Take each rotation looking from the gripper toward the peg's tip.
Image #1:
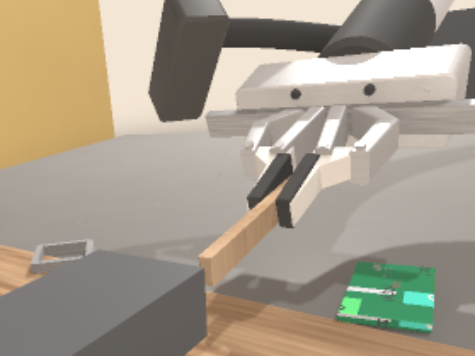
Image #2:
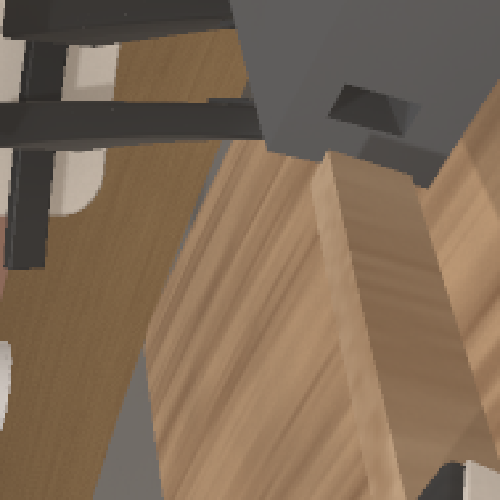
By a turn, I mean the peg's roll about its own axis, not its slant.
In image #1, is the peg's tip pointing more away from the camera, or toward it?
Toward

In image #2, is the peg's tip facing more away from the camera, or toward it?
Away

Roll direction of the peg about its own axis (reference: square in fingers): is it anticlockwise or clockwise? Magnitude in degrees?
0.1° anticlockwise
